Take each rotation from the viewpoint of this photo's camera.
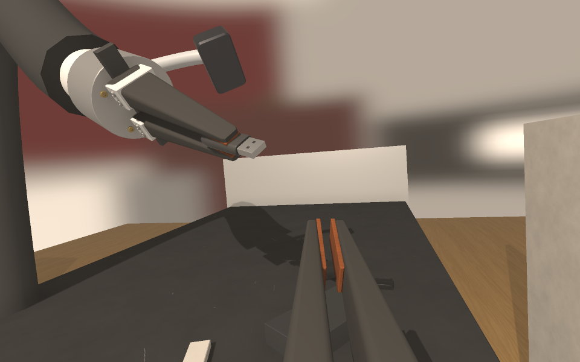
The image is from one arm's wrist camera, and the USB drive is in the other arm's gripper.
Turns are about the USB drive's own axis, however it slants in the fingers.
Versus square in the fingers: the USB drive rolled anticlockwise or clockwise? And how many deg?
Clockwise, 5.9°
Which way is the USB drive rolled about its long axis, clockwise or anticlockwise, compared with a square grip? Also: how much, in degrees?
Clockwise, 5.9°
